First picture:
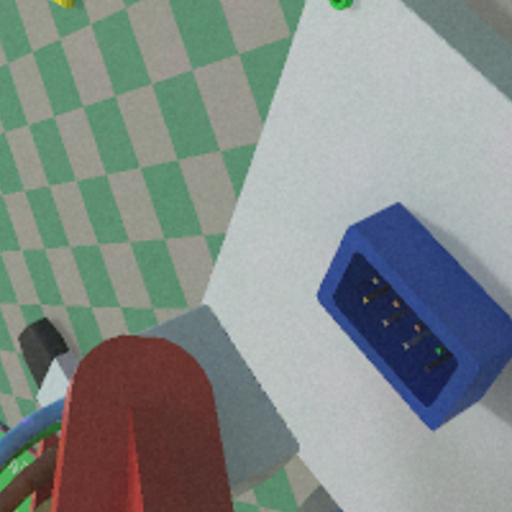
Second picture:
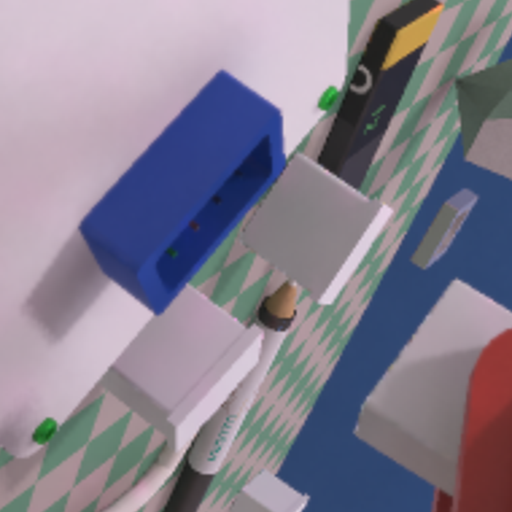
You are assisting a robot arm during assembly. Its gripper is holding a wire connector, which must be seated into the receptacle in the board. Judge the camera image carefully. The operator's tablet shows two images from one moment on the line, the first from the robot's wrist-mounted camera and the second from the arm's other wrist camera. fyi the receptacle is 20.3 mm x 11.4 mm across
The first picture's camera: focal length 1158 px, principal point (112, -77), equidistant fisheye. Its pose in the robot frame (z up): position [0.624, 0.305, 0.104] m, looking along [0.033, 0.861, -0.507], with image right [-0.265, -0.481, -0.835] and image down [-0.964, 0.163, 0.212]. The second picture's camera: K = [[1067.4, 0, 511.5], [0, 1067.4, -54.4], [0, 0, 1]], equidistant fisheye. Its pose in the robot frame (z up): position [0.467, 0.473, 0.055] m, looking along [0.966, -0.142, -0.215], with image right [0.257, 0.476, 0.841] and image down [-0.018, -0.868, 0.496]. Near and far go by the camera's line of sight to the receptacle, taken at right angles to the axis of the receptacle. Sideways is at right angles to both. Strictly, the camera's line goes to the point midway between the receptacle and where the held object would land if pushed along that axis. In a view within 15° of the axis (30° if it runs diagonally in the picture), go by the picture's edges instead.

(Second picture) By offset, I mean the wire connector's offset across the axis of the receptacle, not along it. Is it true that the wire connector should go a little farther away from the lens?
No
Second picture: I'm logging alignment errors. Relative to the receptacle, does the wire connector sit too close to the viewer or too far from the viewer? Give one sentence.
It sits too far from the viewer.
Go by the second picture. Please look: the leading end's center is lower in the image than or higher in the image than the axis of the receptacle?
Lower
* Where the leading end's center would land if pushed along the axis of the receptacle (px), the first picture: (404, 301)
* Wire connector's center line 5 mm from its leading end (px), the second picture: (441, 379)
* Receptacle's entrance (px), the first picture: (392, 330)
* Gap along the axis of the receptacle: 26.0 mm
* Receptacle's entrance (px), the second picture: (217, 215)
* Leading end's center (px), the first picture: (238, 391)
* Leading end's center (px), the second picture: (404, 356)
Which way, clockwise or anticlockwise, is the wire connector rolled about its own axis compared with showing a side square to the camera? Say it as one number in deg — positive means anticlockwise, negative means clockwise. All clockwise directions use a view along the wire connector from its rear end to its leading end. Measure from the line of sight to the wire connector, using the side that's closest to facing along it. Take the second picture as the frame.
-23.6
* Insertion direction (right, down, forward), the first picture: [0.84, -0.21, 0.51]
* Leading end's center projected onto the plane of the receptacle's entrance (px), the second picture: (224, 230)
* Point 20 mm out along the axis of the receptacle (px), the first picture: (271, 398)
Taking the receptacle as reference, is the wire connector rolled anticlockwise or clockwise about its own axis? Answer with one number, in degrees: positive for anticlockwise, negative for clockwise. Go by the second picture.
-9.1
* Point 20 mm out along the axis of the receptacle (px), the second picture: (359, 316)
